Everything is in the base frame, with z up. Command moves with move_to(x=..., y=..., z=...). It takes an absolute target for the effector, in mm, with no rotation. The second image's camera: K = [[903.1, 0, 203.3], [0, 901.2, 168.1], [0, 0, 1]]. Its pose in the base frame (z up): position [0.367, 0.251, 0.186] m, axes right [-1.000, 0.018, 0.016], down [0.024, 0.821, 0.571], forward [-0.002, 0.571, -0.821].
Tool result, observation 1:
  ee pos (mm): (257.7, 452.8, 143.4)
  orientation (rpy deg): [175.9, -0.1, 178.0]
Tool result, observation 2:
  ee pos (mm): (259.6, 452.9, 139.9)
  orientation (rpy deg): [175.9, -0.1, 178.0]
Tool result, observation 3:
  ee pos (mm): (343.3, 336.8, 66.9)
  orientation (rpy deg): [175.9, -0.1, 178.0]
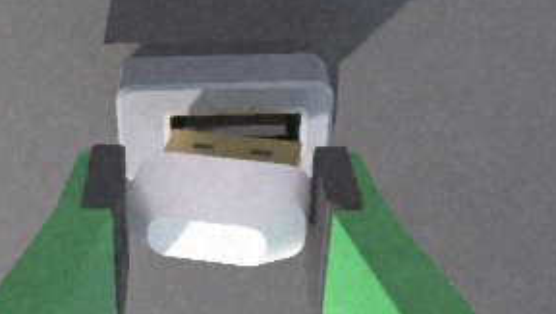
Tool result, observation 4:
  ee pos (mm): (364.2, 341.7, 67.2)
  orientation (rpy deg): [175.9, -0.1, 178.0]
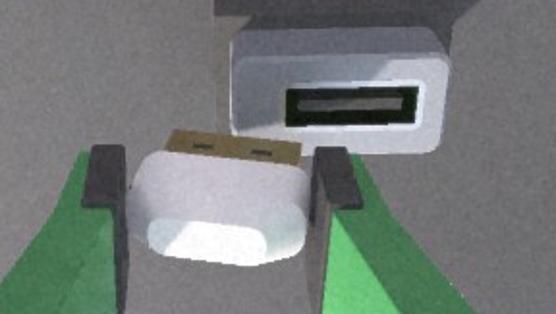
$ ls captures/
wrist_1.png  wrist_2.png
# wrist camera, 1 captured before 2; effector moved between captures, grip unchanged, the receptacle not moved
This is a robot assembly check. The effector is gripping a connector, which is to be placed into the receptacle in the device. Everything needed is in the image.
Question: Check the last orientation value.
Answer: [175.9, -0.1, 178.0]
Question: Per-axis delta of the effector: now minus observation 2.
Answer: (104.6, -111.2, -72.7)
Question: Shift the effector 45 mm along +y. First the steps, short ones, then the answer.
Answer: Now at (364.2, 341.7, 67.2)
Move by (0.0, 45.0, 0.0)
x: 364.2 + 0.0 = 364.2
y: 341.7 + 45.0 = 386.7
z: 67.2 + 0.0 = 67.2
So: move_to(x=364.2, y=386.7, z=67.2)
